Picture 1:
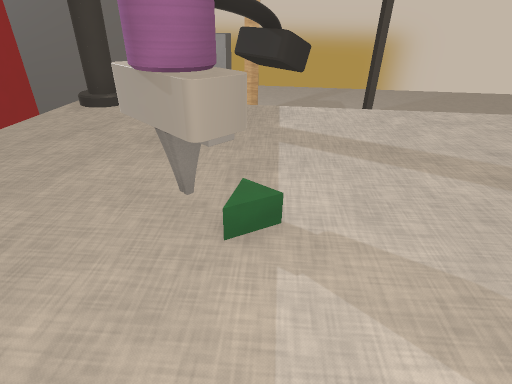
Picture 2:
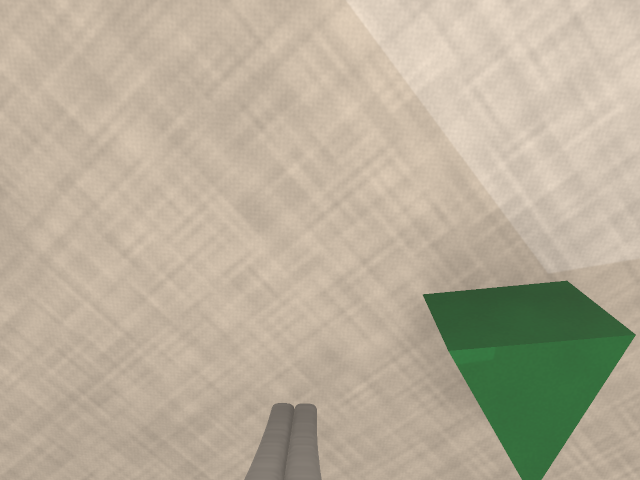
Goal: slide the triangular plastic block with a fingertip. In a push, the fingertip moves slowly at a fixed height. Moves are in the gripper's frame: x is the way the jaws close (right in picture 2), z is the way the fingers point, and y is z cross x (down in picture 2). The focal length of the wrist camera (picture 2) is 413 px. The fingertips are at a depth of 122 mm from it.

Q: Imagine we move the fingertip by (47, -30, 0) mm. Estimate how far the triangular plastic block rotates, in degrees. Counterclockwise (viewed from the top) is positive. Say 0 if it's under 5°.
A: -29

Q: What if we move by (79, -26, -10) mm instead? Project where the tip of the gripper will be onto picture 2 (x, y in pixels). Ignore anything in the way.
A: (611, 361)

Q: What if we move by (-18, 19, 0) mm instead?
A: (237, 460)

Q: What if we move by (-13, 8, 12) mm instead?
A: (259, 405)

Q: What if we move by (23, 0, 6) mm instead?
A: (372, 399)
